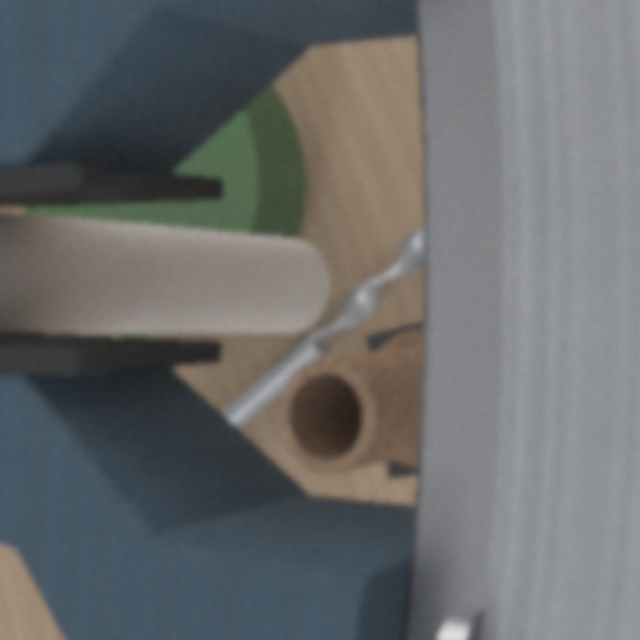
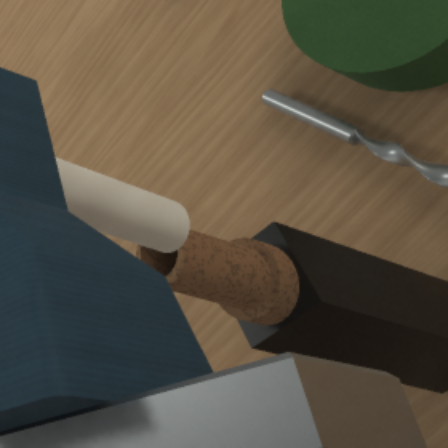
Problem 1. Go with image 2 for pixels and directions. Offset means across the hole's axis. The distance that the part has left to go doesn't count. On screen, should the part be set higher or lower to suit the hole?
lower
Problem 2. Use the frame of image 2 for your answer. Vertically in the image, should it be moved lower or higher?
Lower
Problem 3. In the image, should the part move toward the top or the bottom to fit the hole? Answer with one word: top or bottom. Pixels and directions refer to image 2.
bottom
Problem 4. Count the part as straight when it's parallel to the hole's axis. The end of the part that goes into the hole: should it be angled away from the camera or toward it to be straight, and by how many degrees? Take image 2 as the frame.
Toward the camera, 2°
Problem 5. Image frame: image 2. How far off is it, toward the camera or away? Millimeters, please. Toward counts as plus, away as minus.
+13 mm
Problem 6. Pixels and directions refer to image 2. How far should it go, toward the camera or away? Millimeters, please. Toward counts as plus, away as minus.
-13 mm
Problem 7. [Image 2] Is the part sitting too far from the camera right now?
No
